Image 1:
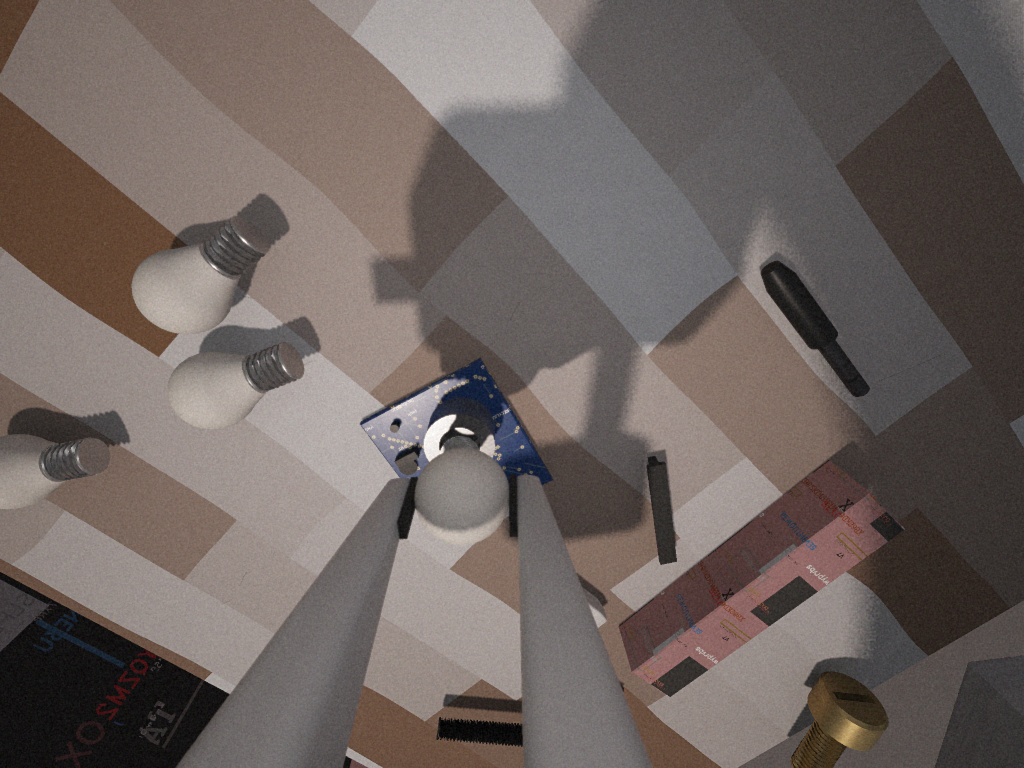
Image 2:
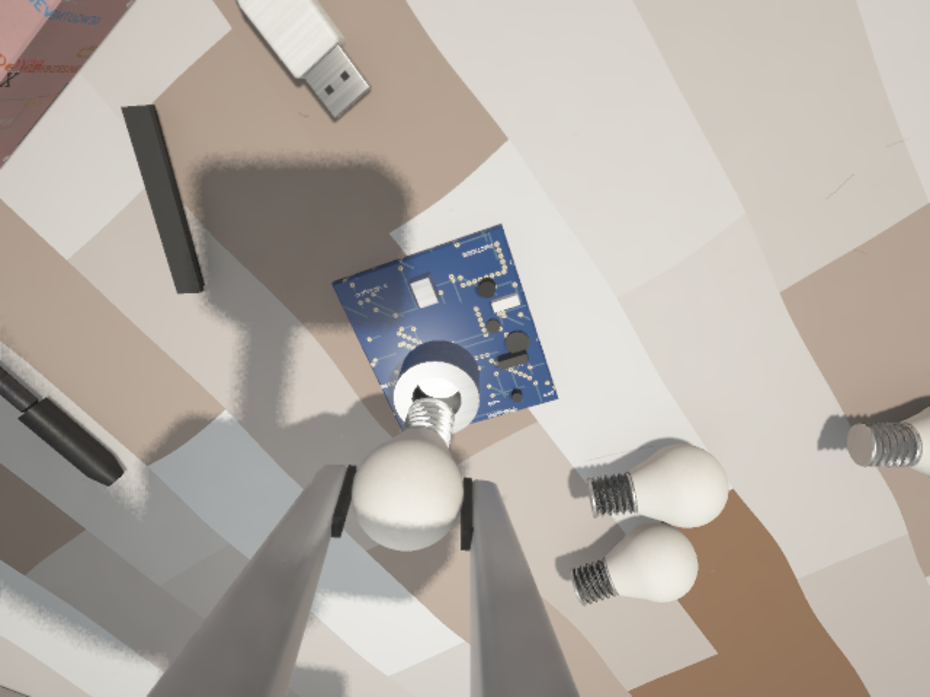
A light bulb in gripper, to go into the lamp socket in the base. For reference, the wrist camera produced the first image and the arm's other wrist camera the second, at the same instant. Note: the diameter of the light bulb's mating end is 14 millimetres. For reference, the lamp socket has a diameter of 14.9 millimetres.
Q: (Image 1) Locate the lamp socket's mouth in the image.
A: (459, 446)
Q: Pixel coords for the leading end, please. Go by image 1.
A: (459, 454)
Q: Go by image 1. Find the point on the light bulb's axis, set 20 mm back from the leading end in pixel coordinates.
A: (461, 479)
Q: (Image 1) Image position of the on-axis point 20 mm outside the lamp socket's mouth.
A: (455, 477)
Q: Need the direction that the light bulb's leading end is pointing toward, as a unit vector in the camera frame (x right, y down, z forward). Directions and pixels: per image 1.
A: [-0.13, -0.25, 0.96]
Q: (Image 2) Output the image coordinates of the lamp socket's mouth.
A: (436, 400)
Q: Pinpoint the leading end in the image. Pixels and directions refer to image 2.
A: (431, 415)
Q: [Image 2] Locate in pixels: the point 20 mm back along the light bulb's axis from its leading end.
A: (417, 463)
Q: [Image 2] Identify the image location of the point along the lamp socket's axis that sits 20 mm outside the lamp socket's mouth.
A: (430, 438)
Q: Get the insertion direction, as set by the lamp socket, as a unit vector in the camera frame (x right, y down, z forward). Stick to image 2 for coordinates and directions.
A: [0.03, -0.45, 0.89]
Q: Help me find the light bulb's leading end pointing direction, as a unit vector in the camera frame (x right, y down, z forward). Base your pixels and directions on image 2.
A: [0.14, -0.54, 0.83]
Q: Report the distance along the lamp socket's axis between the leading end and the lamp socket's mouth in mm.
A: 7.2 mm
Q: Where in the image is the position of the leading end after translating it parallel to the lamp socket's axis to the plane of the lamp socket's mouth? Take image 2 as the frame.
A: (434, 402)
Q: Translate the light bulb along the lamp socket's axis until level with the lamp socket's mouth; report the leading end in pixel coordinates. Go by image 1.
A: (461, 443)
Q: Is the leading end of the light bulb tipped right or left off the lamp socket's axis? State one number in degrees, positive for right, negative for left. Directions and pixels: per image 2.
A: 5
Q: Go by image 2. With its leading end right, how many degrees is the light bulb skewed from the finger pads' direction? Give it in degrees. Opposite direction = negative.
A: 7
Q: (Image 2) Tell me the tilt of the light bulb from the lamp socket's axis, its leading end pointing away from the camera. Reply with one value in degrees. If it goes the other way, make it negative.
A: -7
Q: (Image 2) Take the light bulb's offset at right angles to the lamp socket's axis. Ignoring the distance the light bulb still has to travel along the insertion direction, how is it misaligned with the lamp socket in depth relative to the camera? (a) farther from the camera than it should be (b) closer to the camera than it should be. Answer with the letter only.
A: a
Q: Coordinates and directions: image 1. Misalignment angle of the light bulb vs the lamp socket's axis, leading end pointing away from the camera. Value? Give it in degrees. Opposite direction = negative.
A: 8
